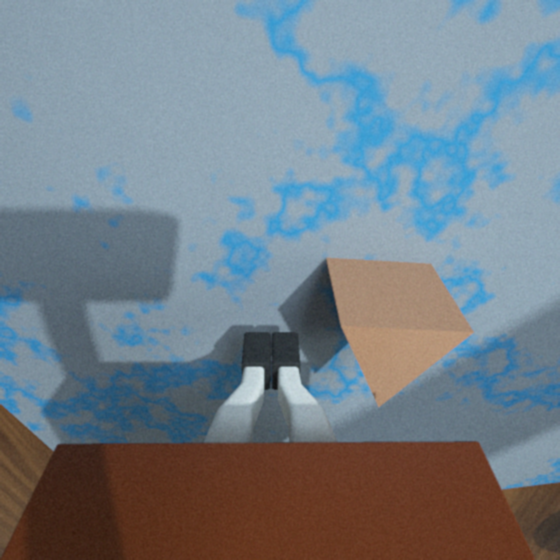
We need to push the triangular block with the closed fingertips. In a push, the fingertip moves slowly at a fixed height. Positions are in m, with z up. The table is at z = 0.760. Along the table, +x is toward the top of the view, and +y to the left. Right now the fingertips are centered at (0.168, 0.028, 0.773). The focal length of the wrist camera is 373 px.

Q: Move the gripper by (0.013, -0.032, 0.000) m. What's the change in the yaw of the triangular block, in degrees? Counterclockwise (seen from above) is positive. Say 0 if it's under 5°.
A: 0

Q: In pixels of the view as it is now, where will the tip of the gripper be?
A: (362, 315)

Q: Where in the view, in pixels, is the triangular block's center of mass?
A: (383, 318)

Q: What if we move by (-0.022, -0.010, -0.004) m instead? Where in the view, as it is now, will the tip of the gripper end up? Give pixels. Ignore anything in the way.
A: (296, 375)

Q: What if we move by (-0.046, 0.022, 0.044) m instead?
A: (208, 536)
